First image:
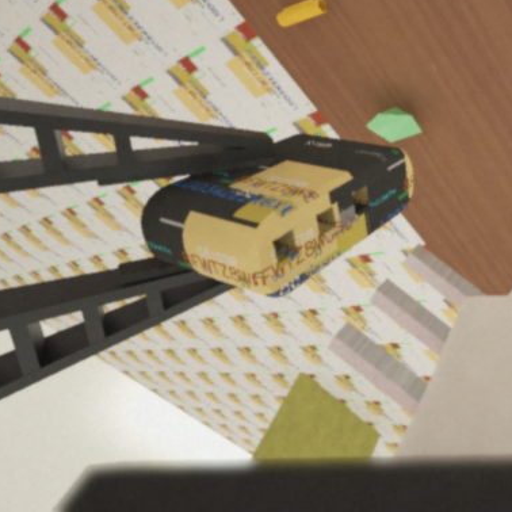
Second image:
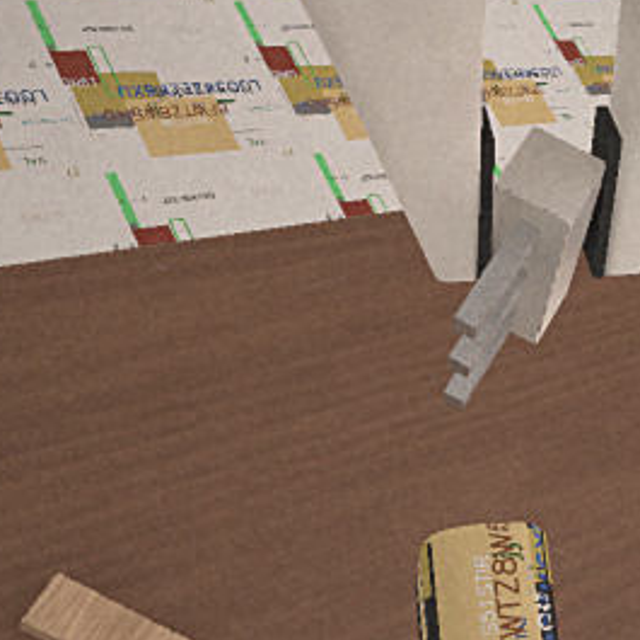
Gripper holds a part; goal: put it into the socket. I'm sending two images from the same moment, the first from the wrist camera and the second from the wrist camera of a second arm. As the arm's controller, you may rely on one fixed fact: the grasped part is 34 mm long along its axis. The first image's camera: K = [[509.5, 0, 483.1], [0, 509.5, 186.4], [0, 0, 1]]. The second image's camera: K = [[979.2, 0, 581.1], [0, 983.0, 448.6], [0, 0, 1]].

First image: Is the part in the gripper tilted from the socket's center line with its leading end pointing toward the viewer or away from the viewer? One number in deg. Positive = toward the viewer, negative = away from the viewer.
27.3

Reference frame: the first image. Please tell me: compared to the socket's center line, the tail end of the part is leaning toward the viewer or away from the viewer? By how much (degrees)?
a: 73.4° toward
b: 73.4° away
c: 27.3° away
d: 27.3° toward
c

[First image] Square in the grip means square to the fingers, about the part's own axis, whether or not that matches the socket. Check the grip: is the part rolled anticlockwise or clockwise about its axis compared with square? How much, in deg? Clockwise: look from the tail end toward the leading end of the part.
Anticlockwise, 2.0°

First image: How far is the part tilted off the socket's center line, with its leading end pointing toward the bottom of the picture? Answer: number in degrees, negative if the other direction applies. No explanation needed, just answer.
-22.3

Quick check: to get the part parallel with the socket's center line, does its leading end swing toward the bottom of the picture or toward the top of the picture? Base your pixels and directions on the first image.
Down

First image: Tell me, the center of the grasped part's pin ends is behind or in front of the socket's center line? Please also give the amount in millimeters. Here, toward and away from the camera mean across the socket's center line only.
In front, 12.6 mm

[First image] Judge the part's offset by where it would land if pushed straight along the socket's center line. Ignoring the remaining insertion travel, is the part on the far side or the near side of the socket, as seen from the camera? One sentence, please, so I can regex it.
It is on the near side.

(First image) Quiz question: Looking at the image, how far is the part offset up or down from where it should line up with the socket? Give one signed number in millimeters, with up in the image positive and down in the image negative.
-10.1 mm
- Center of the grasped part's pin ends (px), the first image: (378, 289)
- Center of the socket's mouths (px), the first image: (328, 222)
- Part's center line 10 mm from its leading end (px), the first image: (422, 324)
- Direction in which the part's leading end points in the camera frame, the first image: [-0.79, -0.61, 0.04]
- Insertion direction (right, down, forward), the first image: [-0.89, -0.16, 0.42]
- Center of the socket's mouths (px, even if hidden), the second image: (467, 551)
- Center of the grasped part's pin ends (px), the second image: (458, 367)
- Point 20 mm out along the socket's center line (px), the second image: (455, 436)
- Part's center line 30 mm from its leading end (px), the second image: (542, 233)
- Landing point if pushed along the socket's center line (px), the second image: (475, 529)
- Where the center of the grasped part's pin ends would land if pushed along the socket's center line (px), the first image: (272, 257)

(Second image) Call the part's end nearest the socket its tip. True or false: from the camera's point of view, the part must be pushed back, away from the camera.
True

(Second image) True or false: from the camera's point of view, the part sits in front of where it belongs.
True
